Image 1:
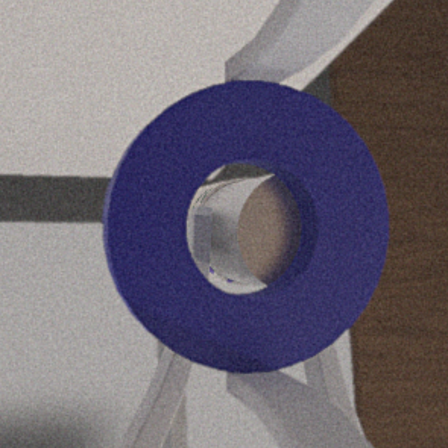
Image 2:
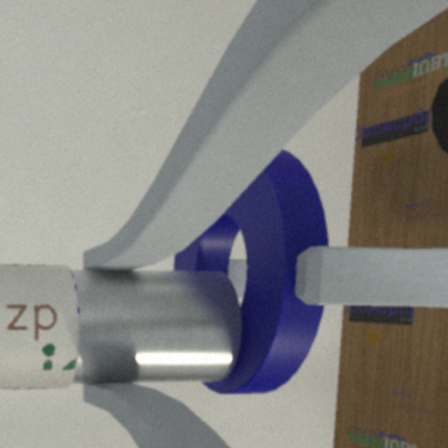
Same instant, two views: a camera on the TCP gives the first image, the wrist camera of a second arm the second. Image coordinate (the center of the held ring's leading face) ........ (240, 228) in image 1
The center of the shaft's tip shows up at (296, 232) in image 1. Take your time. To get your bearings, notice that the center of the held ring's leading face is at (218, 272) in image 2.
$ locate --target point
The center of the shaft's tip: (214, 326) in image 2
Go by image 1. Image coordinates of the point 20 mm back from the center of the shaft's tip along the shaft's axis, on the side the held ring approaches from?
(340, 232)
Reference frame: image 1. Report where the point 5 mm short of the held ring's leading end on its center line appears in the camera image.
(248, 228)
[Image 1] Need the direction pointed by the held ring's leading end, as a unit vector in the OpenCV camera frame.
[-0.20, -0.06, 0.98]
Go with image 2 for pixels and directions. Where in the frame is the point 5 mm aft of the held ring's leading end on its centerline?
(240, 272)
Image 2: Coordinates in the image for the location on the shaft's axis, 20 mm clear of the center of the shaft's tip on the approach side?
(299, 326)
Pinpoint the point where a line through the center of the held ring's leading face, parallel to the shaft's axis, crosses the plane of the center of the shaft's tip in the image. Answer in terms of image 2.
(215, 272)
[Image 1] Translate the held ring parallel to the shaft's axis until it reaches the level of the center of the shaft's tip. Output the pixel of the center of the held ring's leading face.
(239, 228)
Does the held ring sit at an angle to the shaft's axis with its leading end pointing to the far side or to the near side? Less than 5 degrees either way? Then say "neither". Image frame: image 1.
neither
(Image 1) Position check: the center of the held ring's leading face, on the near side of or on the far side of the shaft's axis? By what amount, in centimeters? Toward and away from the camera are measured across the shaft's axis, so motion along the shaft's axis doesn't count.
Near side, 1.16 cm
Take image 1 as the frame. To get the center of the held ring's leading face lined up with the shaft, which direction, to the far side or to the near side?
Far side
